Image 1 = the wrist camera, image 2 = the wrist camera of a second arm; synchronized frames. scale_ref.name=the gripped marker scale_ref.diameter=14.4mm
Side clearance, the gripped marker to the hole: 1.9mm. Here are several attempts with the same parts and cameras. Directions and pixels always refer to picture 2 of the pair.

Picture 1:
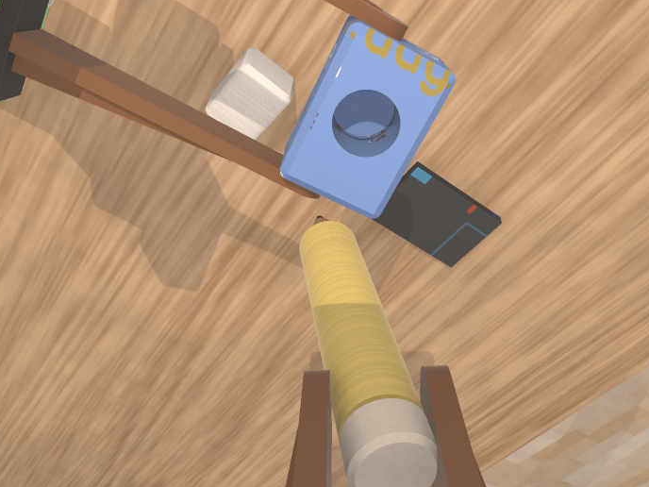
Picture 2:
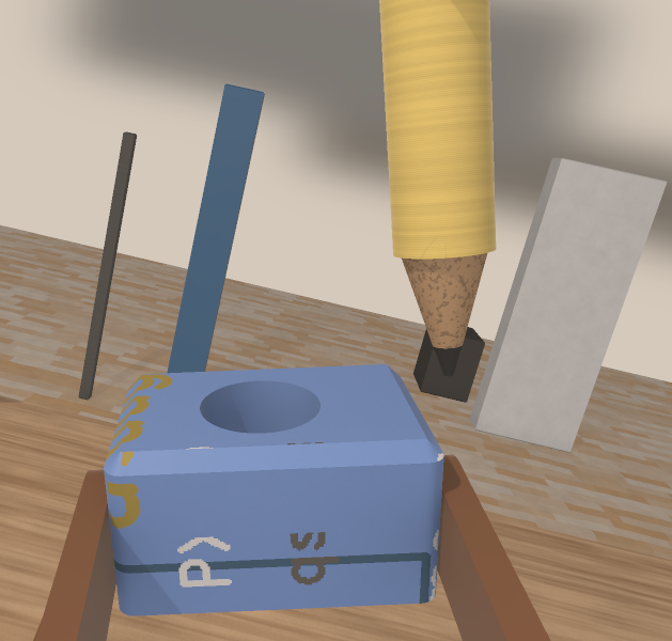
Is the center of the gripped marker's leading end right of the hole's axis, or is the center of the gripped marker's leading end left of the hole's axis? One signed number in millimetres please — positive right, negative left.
+28.0

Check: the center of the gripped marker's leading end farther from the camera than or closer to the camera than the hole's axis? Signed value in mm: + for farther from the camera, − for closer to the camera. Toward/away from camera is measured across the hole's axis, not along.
+4.8

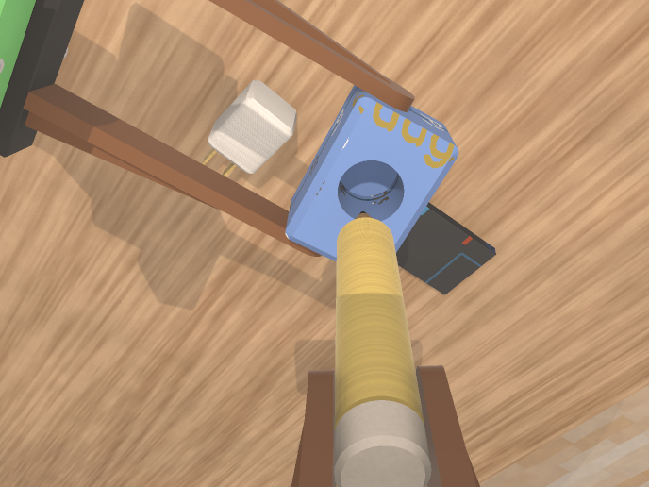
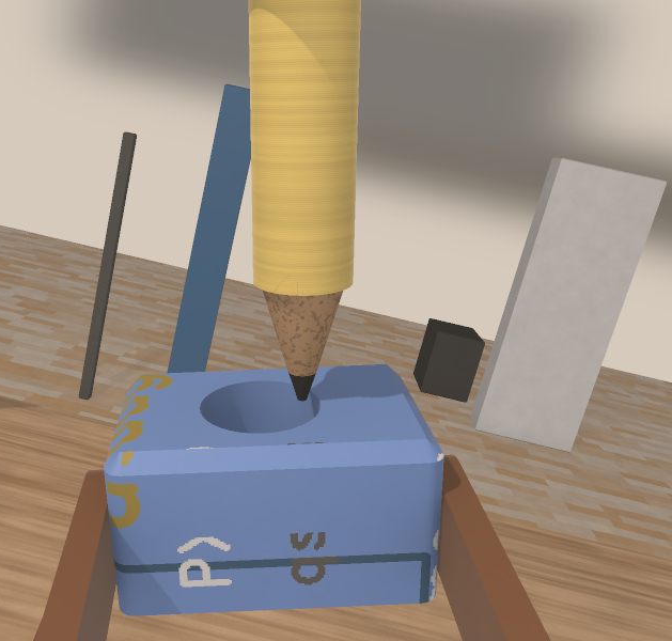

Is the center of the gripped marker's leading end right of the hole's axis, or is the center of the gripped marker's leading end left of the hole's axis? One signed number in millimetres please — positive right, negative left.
+6.4

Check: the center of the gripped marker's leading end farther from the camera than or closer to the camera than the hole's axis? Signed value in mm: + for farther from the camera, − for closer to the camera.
+1.5

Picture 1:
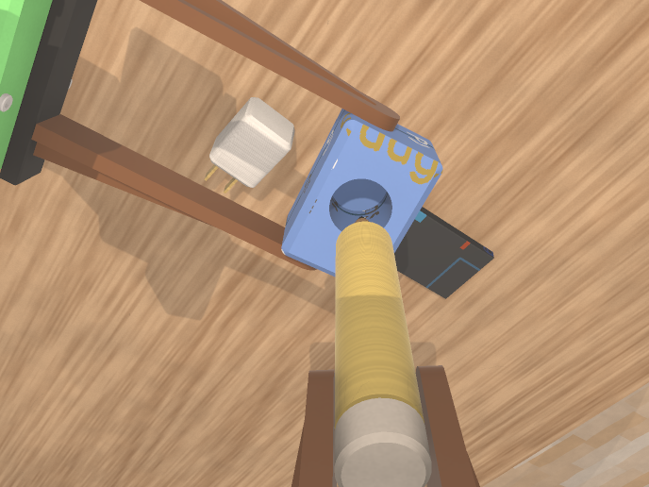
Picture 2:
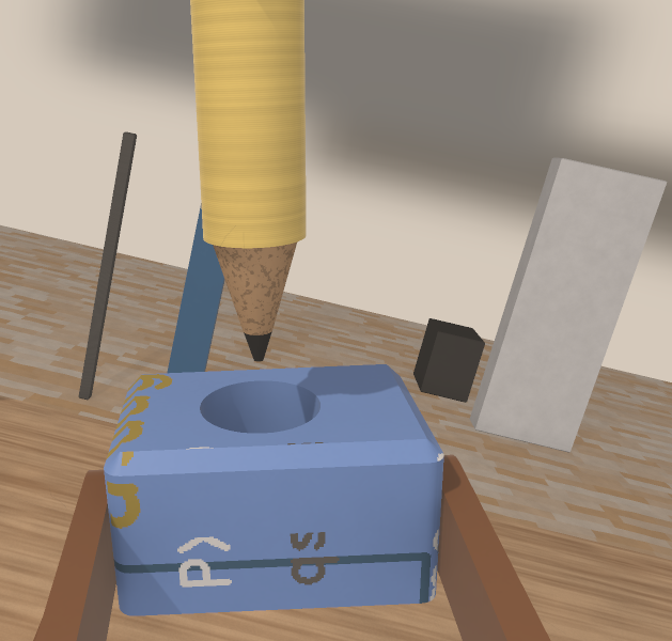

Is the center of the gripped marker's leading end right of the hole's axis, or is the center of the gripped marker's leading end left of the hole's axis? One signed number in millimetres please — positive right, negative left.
0.0

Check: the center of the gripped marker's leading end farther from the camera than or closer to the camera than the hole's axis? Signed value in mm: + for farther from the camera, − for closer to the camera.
0.0

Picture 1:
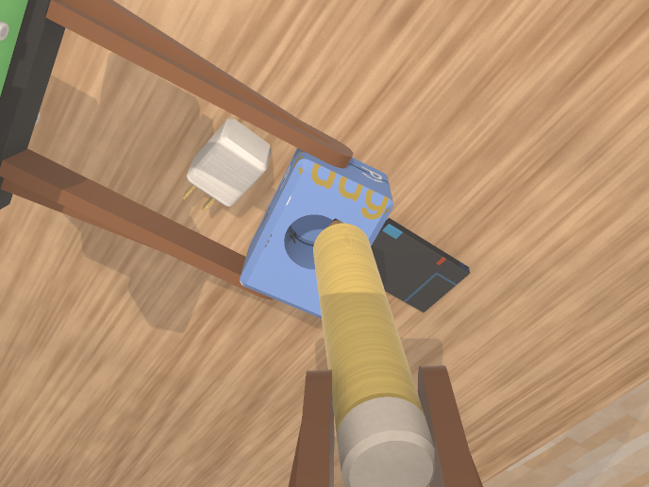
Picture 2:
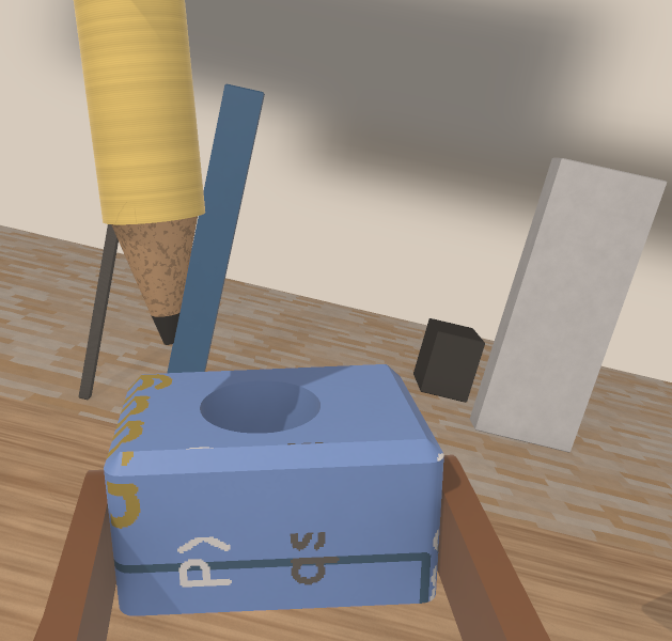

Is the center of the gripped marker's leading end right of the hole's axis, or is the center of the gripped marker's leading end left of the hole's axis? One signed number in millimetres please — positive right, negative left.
-13.0

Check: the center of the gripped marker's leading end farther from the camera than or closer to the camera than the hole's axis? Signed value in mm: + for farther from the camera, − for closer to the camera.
+0.9
